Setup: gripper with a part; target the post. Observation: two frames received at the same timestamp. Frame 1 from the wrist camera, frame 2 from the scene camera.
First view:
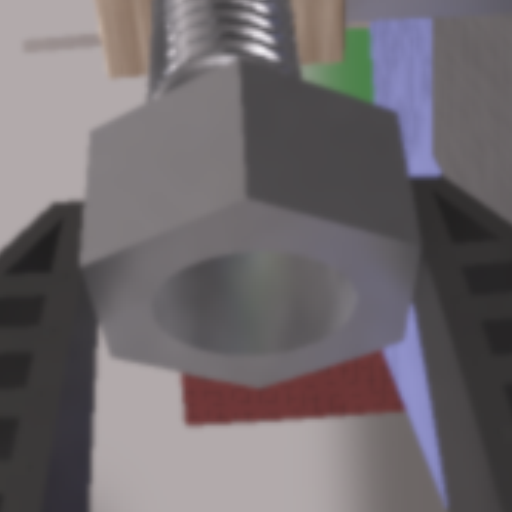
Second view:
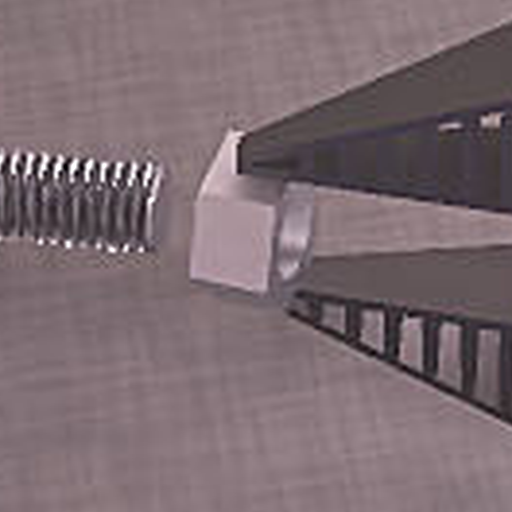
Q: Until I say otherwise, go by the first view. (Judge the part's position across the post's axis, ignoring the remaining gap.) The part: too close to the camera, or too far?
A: Too close
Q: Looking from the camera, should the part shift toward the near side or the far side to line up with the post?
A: Far side
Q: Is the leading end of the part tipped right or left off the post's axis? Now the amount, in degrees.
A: 0 deg
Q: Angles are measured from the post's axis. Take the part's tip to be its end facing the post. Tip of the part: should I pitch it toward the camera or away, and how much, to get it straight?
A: Away, 9°
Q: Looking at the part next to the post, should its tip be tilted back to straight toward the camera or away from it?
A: Its tip should be tilted back away from the camera.
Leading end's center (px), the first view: x=247, y=174
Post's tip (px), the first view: x=227, y=123
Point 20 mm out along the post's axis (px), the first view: x=233, y=246
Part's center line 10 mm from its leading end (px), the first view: x=251, y=249
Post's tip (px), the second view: x=163, y=209
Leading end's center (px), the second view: x=218, y=214
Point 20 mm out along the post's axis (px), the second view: x=257, y=219
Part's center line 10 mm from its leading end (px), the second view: x=264, y=224
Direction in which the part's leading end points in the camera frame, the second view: [-0.91, -0.19, 0.36]
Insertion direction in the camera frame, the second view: [-0.96, -0.09, 0.25]
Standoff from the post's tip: 11.3 mm
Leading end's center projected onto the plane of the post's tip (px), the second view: x=166, y=209
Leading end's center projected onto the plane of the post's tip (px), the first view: x=243, y=108
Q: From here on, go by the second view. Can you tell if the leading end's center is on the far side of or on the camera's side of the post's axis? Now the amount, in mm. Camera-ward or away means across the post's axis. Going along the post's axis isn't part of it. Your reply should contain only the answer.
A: 2.9 mm to the far side
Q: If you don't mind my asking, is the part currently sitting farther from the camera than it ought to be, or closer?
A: farther
